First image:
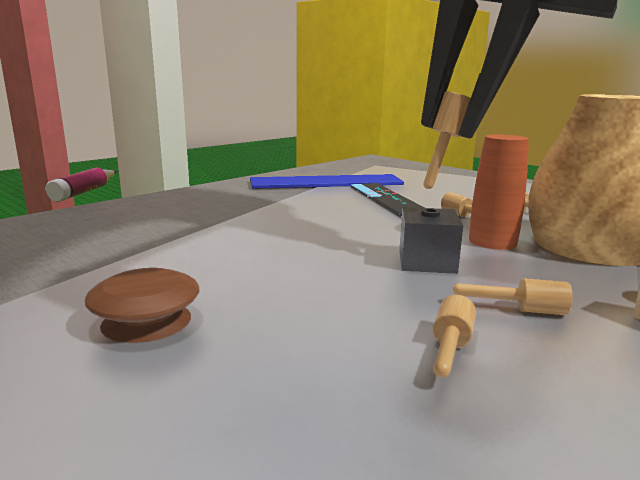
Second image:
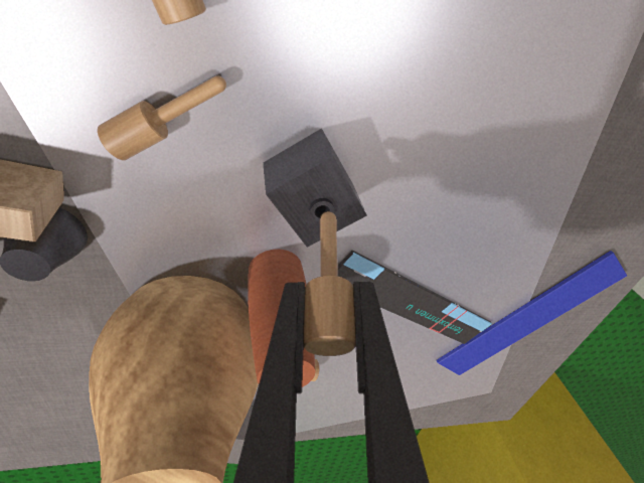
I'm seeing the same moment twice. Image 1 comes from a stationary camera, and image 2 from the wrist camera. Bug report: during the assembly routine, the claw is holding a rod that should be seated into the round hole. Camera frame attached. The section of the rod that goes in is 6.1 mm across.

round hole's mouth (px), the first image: (430, 210)
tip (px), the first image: (426, 188)
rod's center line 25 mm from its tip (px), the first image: (441, 146)
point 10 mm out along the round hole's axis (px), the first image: (432, 194)
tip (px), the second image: (328, 213)
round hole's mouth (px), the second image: (322, 211)
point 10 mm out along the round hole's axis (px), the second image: (326, 225)
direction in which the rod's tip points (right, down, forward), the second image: [0.00, -0.80, 0.59]
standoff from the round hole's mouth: 15 mm
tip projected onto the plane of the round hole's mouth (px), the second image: (322, 193)
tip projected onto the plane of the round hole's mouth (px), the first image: (424, 214)
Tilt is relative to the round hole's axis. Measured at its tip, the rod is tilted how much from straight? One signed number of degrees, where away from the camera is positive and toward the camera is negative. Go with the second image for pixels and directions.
-12°
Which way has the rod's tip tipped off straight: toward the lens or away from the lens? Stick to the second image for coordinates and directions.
Toward the lens, by 12°.
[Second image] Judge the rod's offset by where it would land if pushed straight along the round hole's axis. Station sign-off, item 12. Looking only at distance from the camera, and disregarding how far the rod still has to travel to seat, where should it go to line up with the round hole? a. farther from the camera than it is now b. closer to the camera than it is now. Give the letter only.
a
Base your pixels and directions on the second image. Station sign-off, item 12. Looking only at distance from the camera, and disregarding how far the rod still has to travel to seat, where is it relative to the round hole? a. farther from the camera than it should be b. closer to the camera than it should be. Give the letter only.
b
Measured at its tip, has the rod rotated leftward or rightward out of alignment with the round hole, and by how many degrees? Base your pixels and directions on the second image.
Rightward, 13°
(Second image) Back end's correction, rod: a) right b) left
a
